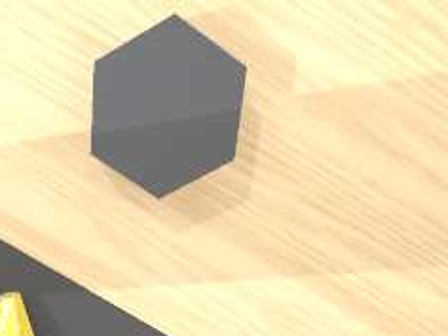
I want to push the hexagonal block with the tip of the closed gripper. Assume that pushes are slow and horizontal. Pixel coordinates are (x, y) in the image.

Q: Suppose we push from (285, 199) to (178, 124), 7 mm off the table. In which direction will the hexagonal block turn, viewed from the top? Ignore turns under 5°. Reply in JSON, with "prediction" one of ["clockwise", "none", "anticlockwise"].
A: {"prediction": "none"}

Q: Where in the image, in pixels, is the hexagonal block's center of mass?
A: (162, 111)
